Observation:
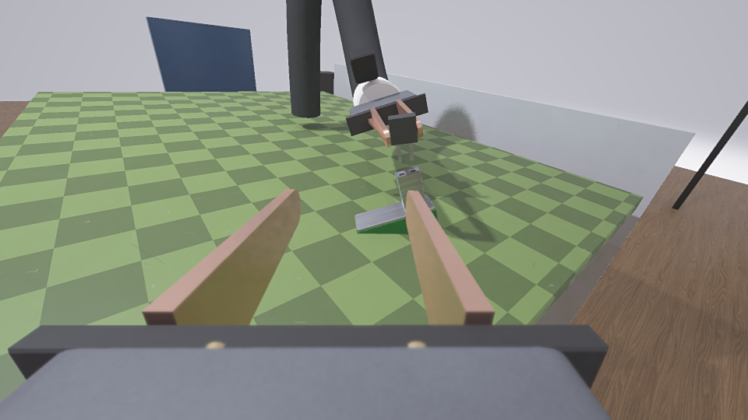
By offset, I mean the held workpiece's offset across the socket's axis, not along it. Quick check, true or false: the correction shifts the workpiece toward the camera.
False
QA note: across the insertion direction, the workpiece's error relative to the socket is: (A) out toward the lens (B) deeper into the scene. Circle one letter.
A
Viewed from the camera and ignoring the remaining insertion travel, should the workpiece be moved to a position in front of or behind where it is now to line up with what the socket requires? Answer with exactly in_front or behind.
behind
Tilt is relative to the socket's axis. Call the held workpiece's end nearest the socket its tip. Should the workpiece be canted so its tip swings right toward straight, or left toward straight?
Right
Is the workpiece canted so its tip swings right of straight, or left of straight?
Left
